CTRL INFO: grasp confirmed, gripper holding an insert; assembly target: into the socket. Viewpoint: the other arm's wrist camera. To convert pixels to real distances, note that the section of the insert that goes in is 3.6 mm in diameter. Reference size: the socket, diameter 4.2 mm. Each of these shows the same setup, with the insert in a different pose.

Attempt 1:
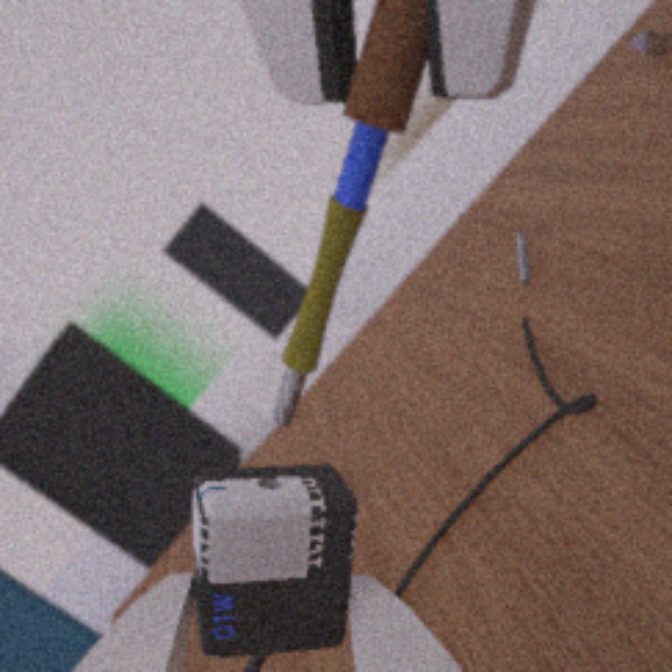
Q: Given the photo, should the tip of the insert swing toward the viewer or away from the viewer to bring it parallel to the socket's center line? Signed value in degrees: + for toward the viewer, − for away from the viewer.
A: +7.5
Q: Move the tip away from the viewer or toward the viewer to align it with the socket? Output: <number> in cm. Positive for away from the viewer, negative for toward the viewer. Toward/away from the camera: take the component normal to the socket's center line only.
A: +0.02
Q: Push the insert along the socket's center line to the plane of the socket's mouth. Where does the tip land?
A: (278, 484)
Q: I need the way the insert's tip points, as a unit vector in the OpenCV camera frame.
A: [-0.24, 0.80, 0.55]

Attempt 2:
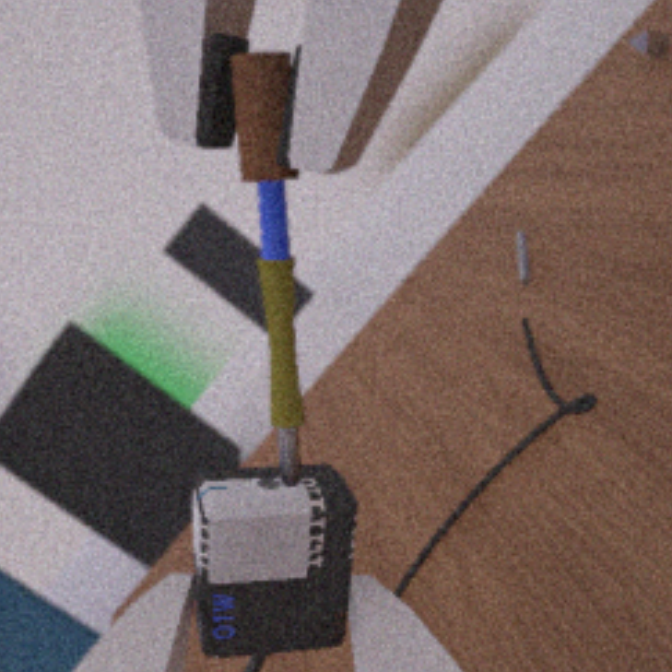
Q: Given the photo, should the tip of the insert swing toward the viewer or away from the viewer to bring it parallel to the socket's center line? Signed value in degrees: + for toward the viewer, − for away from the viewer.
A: -3.9
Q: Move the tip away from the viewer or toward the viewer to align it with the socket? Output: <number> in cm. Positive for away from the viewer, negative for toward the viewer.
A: +0.07
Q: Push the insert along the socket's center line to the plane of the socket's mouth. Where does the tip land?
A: (291, 485)
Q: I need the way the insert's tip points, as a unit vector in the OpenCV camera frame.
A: [0.07, 0.92, 0.39]

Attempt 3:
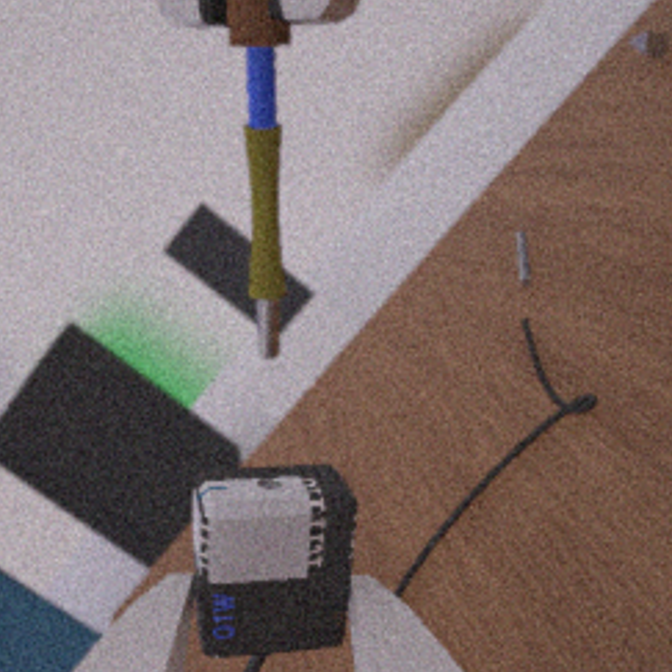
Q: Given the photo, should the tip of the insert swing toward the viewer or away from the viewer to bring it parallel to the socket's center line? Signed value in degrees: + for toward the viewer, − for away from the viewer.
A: +6.4
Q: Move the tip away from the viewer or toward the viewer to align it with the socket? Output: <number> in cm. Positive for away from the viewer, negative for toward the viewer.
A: -0.49
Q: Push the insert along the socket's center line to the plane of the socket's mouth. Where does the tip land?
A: (265, 470)
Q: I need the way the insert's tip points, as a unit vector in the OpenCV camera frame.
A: [0.03, 0.84, 0.55]

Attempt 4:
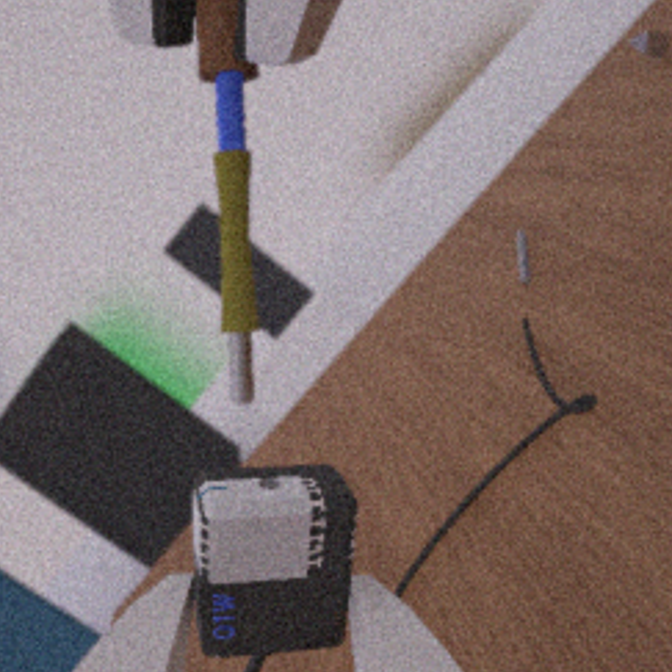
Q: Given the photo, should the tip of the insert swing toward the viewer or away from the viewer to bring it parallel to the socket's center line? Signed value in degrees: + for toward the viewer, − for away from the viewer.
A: -12.2
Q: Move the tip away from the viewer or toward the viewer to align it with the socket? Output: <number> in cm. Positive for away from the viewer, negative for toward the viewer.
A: +0.77
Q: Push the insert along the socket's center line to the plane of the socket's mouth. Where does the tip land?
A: (241, 503)
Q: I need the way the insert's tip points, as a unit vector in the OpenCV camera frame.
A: [0.04, 0.97, 0.25]

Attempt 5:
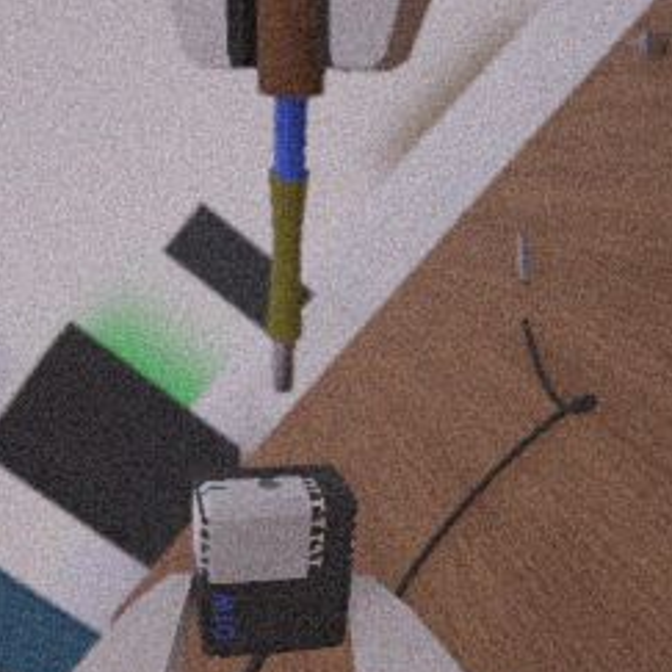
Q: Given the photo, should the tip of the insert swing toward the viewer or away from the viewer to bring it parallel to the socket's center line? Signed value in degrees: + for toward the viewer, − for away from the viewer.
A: +16.0
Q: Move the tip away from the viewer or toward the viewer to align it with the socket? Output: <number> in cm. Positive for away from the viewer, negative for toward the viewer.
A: -0.40
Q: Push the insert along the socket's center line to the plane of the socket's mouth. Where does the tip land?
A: (279, 473)
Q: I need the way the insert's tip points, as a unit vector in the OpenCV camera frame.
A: [-0.01, 0.73, 0.68]

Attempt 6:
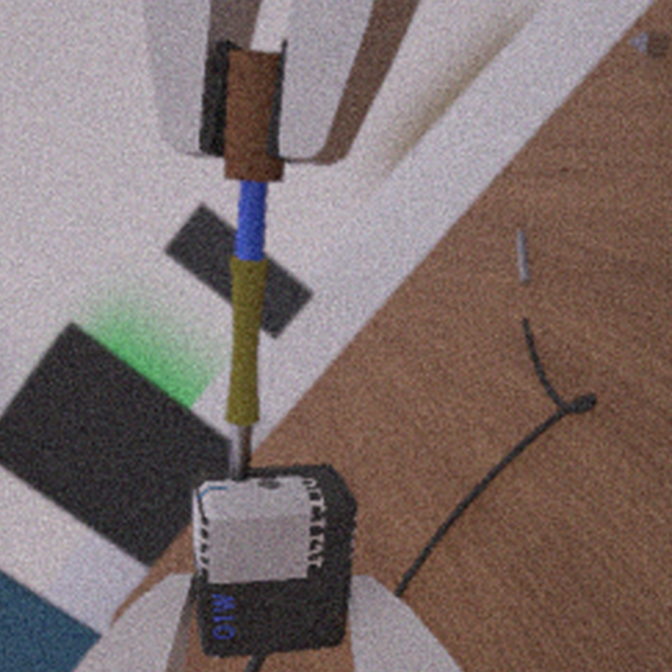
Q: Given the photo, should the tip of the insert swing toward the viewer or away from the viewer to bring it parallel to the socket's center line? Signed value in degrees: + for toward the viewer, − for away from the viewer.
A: -1.8
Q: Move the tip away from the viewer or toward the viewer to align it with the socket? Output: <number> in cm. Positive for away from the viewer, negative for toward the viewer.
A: -0.07
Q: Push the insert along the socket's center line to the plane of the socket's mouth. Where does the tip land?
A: (239, 480)
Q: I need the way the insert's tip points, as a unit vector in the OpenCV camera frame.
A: [-0.05, 0.90, 0.42]

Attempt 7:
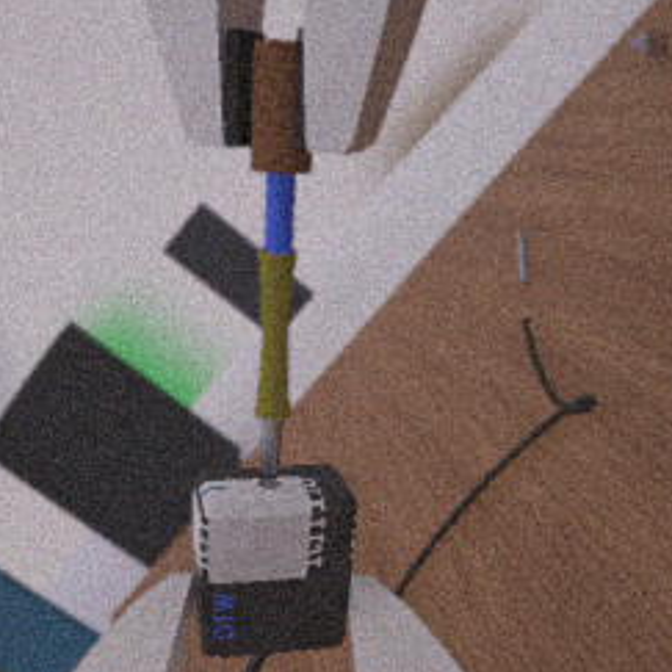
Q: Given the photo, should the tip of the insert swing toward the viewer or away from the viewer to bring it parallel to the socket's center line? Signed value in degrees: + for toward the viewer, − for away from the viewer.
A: 0.0
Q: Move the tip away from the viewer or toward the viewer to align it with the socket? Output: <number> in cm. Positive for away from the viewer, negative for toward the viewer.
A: 0.00
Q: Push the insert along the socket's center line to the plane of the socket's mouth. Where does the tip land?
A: (269, 483)
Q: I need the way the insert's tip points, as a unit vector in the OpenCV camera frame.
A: [-0.03, 0.89, 0.45]

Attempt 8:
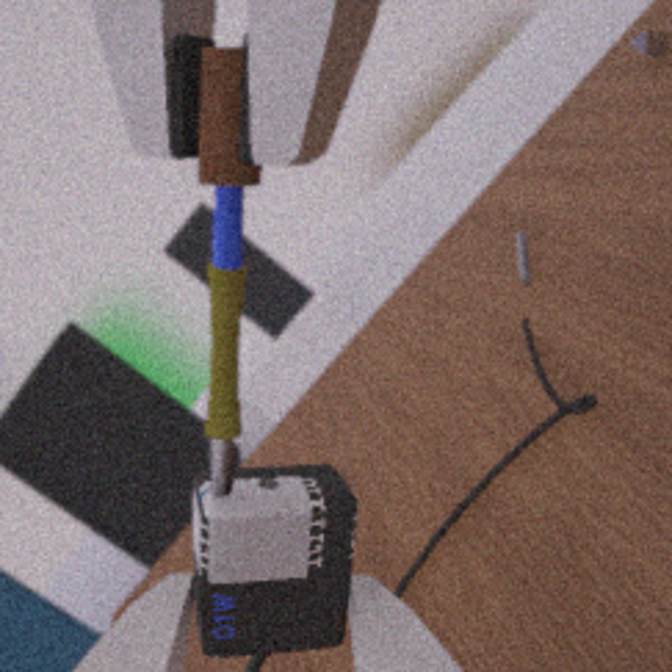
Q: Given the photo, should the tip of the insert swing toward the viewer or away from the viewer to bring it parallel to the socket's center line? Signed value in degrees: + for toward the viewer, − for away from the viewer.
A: +0.3
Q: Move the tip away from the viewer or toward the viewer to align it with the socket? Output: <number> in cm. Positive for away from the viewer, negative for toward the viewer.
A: +0.44
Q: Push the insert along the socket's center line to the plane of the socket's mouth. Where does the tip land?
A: (222, 493)
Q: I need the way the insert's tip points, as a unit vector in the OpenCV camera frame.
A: [-0.04, 0.89, 0.46]
